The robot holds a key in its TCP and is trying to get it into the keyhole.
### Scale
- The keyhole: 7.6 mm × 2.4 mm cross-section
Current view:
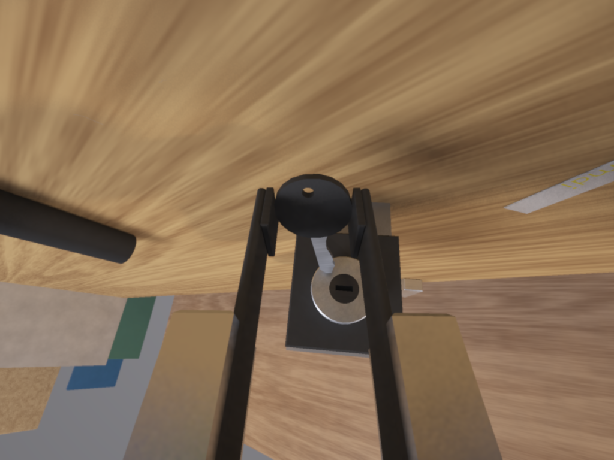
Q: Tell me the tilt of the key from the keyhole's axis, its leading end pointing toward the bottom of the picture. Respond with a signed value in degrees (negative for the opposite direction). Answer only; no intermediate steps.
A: 23
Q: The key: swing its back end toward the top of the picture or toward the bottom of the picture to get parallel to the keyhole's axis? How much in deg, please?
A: 23 degrees down
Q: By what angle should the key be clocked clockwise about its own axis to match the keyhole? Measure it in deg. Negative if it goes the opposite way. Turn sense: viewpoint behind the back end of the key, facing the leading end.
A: 4
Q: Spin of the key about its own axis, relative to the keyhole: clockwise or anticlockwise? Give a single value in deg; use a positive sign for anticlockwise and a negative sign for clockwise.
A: 4
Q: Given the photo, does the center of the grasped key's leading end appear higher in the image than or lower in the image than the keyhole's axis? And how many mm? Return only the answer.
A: 7.1 mm higher
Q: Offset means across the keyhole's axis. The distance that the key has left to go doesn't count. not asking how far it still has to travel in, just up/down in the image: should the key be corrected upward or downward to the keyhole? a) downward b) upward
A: a
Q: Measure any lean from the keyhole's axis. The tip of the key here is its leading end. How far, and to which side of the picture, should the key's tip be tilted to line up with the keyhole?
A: 9° to the left
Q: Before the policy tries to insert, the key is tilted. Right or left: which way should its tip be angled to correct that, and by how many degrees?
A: Left, 9 degrees
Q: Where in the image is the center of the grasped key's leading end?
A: (329, 271)
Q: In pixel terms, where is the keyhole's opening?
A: (344, 288)
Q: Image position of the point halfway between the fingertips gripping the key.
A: (313, 205)
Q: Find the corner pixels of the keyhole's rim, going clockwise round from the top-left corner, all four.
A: (335, 285), (352, 286), (352, 291), (335, 290)
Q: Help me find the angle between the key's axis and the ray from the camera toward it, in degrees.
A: 37
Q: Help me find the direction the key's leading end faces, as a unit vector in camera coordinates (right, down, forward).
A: [0.21, 0.70, 0.69]
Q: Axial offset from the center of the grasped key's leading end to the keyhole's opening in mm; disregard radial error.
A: Unclear from nearly end-on: roughly 0 to 6 mm. A look from the side would help.
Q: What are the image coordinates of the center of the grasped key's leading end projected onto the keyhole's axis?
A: (344, 287)
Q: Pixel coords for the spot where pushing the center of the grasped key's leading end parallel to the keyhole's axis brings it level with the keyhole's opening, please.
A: (329, 272)
